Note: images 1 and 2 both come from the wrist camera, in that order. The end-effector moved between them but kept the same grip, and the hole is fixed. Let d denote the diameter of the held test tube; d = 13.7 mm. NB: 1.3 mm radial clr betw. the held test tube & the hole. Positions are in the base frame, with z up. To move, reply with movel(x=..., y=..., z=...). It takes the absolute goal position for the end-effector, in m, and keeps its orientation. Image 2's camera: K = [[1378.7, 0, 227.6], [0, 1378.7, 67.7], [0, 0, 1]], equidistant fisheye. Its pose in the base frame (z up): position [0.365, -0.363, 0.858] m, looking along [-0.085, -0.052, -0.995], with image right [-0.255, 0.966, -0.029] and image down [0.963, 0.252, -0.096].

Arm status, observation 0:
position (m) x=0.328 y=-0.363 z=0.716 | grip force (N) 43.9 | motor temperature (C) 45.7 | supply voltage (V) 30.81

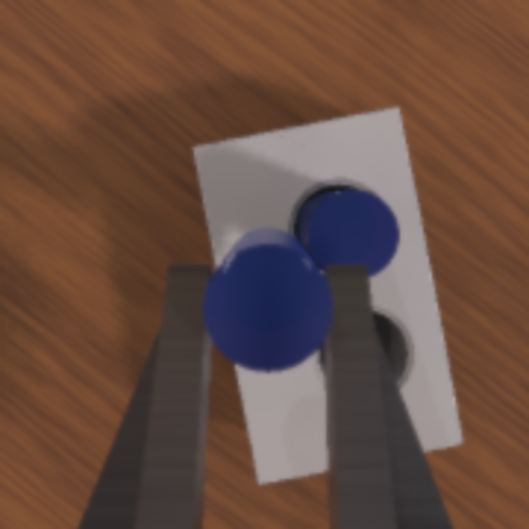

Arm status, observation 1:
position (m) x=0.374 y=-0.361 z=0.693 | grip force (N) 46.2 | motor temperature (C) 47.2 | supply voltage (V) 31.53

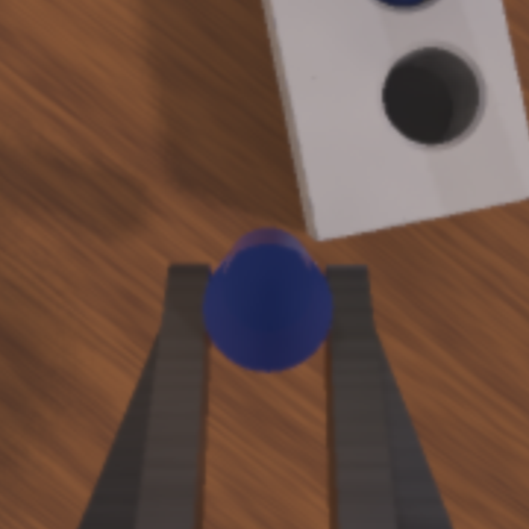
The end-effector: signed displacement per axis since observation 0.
x=0.046 y=0.002 z=-0.023
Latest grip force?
46.2 N
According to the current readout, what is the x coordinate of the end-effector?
0.374
